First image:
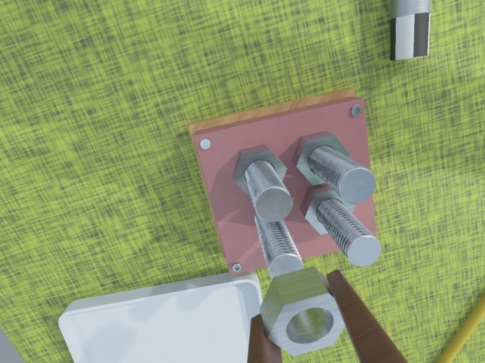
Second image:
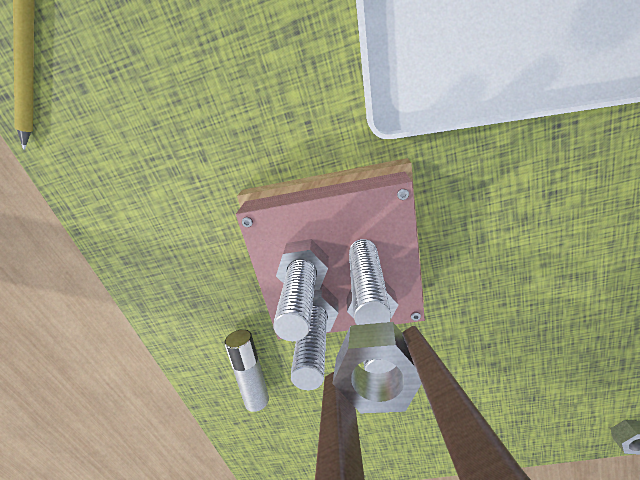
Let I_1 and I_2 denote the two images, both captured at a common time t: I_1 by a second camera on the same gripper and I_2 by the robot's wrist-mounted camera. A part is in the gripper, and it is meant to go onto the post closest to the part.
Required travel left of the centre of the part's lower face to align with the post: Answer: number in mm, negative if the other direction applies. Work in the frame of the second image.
0

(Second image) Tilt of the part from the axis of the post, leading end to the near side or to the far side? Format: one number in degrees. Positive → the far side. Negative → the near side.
9

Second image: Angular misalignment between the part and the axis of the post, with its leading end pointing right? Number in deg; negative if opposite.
4

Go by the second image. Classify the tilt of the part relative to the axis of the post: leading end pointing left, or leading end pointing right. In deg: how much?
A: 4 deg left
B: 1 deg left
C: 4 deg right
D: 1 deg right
C

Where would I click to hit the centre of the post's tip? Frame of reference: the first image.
x=286, y=269

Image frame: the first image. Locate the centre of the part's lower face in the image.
x=297, y=296

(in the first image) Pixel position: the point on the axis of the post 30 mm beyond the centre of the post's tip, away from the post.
x=303, y=317

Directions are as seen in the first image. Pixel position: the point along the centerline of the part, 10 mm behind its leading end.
x=306, y=317

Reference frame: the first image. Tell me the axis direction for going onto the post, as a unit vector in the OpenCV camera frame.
[-0.08, -0.31, 0.95]

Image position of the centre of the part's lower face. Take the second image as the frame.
x=376, y=354

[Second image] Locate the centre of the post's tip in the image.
x=372, y=317

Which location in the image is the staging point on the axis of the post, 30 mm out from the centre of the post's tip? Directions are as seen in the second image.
x=380, y=376

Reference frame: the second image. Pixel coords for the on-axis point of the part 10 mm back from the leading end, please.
x=377, y=373

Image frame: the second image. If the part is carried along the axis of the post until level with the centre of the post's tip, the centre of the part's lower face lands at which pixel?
x=371, y=318

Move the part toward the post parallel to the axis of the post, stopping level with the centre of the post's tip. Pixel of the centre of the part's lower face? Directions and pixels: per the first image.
x=287, y=268
